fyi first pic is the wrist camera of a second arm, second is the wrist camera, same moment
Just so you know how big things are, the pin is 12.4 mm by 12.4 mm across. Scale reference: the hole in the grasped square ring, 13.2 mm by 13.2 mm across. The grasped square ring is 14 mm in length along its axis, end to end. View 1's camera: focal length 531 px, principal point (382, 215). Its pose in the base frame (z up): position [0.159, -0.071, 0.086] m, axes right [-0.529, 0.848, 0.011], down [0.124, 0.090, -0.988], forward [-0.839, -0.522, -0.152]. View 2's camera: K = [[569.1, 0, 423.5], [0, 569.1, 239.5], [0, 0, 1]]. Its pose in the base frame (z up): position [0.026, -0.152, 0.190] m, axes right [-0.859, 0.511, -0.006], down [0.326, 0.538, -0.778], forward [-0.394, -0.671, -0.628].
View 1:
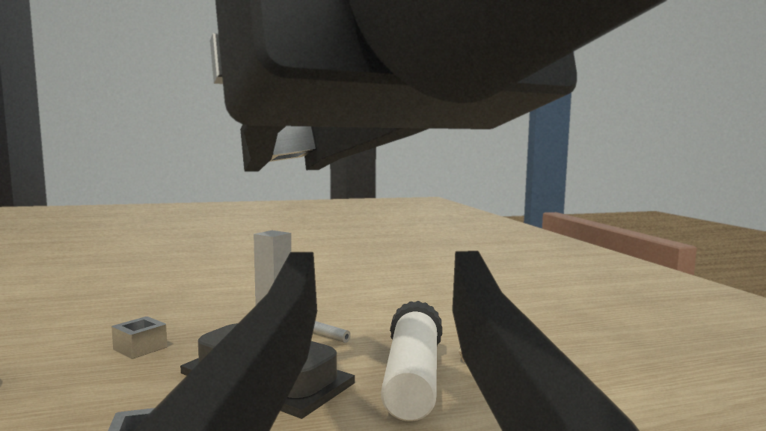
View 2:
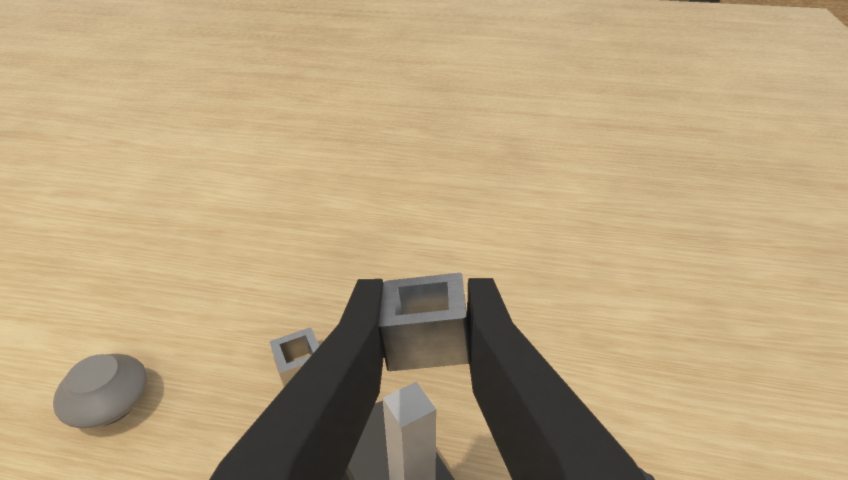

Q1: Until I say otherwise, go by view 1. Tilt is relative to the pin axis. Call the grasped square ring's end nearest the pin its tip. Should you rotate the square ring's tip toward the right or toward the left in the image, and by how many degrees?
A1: Toward the left, 10°

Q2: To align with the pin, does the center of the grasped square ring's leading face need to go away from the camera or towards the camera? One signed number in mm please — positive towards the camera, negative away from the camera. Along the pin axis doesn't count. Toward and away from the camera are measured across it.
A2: -4.7

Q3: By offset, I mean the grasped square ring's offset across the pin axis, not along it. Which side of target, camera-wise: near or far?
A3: Near.

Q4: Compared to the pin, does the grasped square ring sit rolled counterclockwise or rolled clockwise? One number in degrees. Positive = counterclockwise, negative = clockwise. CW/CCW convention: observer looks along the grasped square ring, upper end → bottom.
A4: -31

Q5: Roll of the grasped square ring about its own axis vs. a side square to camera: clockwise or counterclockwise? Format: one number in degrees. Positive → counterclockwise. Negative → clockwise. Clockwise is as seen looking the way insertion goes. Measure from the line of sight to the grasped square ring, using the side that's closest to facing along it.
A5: +18

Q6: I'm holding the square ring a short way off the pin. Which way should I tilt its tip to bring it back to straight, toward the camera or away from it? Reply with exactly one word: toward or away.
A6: away

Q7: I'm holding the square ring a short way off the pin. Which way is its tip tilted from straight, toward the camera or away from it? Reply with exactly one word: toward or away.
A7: toward
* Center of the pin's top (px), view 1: (272, 233)
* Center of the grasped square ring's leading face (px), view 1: (288, 156)
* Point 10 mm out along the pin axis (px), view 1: (272, 212)
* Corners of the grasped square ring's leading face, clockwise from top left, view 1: (260, 163), (271, 155), (317, 149), (303, 156)
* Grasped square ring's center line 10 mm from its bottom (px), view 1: (283, 134)
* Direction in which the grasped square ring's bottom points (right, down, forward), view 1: [0.20, 0.98, 0.02]
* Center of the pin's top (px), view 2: (409, 403)
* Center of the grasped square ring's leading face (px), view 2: (429, 342)
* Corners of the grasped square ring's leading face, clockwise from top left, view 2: (391, 322), (467, 314), (472, 364), (386, 372)
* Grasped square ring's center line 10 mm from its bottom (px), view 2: (424, 310)
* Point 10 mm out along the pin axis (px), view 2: (408, 383)
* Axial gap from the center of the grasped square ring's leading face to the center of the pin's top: 36.7 mm
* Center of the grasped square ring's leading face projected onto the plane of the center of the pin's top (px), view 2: (429, 422)
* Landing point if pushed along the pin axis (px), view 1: (289, 234)

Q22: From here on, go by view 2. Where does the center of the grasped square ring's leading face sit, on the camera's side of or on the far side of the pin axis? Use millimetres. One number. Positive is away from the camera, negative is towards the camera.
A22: -6.9

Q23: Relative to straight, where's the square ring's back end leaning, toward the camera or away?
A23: It's leaning away from the camera.

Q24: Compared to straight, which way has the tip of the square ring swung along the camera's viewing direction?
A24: Toward the camera
